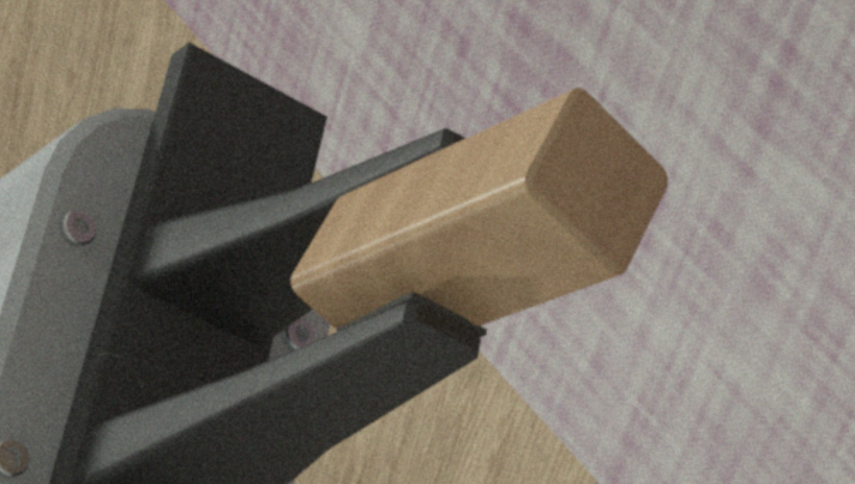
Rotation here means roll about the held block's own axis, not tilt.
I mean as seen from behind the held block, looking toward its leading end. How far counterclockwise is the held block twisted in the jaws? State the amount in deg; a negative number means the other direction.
16
